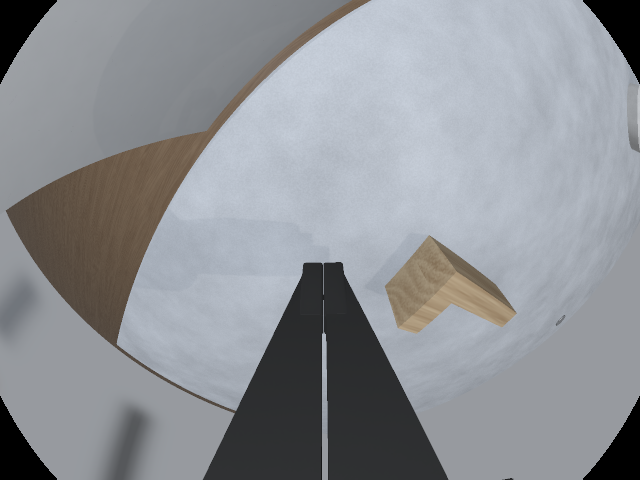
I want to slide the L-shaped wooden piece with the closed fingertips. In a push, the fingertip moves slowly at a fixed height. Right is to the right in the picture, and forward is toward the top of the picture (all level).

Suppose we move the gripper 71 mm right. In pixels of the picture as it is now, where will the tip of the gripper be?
(450, 269)

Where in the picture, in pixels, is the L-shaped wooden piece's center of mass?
(462, 289)

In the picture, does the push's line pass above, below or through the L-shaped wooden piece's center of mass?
Above it

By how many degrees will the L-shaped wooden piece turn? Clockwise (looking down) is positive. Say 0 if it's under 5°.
10
